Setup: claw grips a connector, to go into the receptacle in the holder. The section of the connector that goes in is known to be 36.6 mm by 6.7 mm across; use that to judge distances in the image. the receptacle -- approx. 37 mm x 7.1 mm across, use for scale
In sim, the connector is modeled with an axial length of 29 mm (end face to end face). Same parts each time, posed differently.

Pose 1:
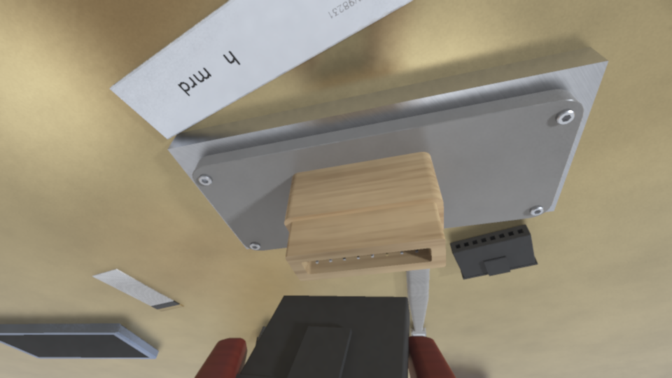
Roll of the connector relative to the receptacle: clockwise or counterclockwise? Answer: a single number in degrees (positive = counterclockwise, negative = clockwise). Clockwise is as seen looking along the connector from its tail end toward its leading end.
0

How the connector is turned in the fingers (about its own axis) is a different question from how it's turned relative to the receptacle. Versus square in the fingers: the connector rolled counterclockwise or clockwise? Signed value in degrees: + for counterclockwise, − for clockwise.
10

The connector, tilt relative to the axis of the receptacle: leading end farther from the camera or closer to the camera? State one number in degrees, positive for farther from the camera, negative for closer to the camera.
24

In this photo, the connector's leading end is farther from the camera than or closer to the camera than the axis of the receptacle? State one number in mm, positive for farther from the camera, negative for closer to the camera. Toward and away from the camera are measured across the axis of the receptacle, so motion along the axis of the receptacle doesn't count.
8.0

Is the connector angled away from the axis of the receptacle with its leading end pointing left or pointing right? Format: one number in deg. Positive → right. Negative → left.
11

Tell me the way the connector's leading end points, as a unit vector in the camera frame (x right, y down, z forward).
[0.23, -0.37, 0.90]

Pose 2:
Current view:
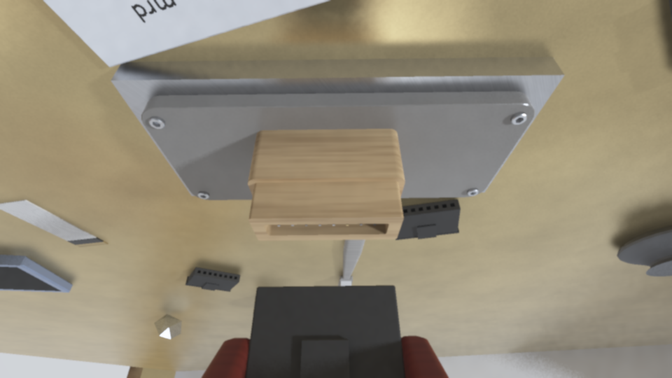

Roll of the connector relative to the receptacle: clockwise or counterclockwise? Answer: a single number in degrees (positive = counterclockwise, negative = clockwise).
0

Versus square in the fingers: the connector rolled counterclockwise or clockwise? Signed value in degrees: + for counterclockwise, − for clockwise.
0

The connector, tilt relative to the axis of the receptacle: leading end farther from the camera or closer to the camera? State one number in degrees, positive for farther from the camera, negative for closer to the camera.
0

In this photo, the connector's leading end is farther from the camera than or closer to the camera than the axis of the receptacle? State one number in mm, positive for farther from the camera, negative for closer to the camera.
0.0

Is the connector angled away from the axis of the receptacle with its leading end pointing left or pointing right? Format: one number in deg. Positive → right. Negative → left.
0

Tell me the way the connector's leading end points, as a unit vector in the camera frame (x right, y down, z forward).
[-0.01, -0.83, 0.56]

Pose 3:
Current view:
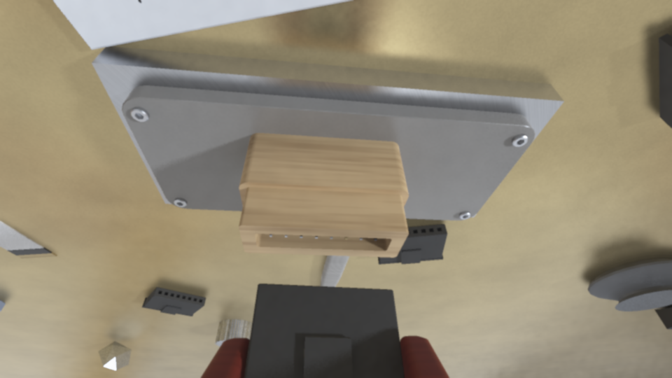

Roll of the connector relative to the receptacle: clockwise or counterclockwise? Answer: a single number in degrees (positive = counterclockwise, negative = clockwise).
-3

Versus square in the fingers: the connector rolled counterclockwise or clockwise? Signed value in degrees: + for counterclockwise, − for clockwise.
-9

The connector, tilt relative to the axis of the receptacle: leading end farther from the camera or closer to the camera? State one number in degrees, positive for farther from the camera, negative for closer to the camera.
1

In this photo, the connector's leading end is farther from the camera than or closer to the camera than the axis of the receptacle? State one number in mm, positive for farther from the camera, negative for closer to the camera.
7.9

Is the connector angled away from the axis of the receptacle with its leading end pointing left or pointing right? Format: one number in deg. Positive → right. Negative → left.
0

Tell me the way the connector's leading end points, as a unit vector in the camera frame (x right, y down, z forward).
[-0.02, -0.77, 0.64]

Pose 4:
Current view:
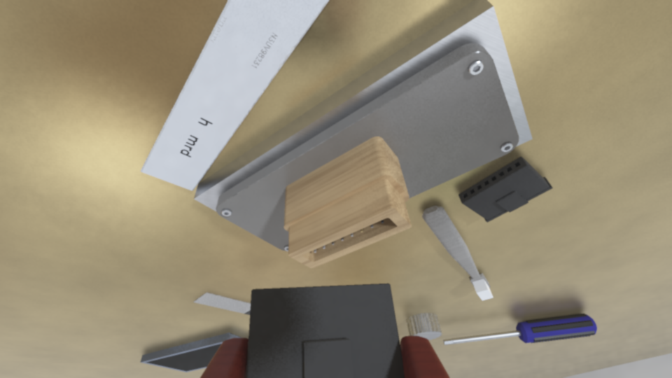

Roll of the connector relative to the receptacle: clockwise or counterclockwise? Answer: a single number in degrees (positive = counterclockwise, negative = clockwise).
-42

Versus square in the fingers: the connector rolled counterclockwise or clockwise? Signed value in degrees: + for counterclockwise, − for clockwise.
-8

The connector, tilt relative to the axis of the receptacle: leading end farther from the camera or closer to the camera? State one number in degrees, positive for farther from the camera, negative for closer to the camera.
-10

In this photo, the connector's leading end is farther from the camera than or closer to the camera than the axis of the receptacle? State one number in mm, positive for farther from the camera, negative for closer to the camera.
-16.6

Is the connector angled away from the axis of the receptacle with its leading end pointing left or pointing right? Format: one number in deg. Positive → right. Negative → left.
0

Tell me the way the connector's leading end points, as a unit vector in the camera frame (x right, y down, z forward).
[-0.08, -0.85, 0.52]

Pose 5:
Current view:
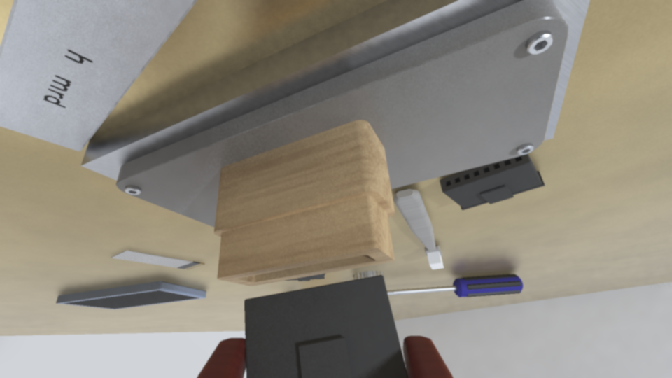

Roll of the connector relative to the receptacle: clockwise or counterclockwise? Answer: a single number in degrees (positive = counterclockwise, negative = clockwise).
-25

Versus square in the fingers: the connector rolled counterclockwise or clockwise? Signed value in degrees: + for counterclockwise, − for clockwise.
0

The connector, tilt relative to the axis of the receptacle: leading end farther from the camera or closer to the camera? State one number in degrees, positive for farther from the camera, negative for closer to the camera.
4

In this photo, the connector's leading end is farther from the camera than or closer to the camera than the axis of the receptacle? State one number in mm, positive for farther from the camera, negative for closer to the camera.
6.4

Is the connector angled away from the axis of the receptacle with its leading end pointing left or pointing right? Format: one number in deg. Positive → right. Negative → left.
-6

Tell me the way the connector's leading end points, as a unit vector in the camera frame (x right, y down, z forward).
[-0.17, -0.85, 0.49]

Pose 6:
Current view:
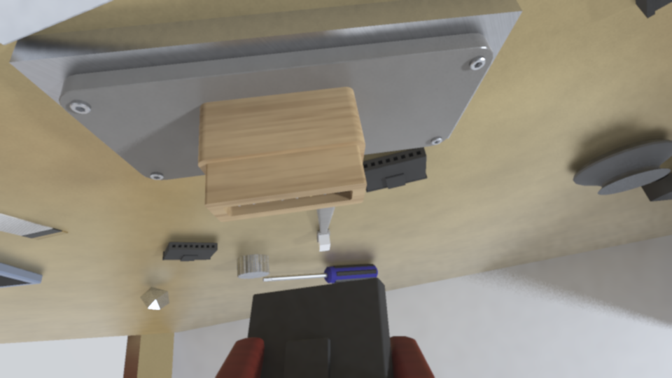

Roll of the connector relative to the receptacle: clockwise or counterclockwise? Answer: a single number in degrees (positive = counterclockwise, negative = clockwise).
21

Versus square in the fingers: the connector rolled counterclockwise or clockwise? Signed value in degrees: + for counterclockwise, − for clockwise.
21

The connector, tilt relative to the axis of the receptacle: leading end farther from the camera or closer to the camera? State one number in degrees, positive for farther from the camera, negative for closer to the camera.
9

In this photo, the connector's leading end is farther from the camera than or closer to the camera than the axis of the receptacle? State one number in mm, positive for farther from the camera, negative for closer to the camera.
3.2

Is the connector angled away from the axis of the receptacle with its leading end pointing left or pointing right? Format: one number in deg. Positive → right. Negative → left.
9

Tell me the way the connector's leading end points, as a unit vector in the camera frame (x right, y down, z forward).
[-0.01, -0.83, 0.56]
